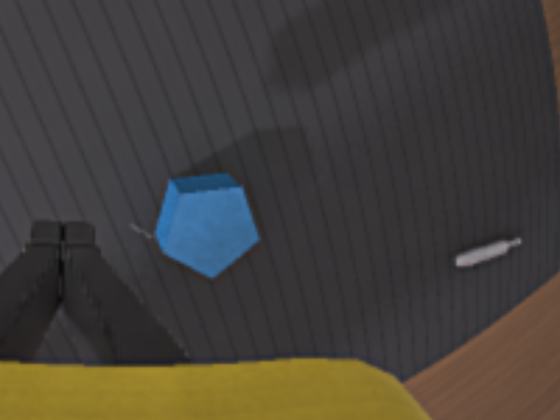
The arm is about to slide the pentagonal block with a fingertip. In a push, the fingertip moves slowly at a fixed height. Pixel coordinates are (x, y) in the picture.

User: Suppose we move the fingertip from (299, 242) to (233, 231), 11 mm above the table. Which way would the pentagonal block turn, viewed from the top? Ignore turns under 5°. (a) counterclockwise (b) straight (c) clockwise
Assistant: b
